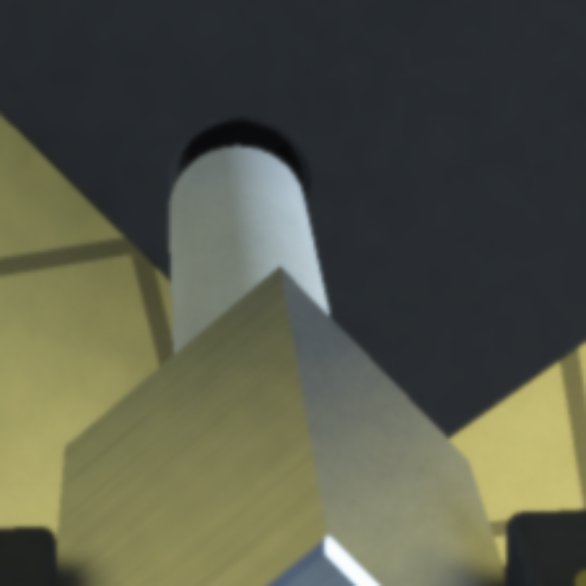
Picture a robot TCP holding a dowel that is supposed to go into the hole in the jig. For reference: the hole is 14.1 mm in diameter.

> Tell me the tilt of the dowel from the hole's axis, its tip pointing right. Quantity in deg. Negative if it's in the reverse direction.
-3.8
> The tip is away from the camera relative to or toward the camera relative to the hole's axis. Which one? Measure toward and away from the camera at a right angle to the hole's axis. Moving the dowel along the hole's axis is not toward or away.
toward
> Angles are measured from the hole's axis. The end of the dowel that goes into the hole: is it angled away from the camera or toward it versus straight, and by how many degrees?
Away from the camera, 6.5°
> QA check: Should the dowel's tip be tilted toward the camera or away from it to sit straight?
The tip should be tilted 6.5° toward the camera.
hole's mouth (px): [239, 181]
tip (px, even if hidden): [236, 205]
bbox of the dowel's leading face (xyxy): [185, 157, 286, 251]
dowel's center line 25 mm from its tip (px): [248, 302]
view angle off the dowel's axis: 20.8°
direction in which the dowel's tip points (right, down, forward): [-0.02, -0.28, 0.96]
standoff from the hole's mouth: 14.6 mm
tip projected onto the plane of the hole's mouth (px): [239, 144]
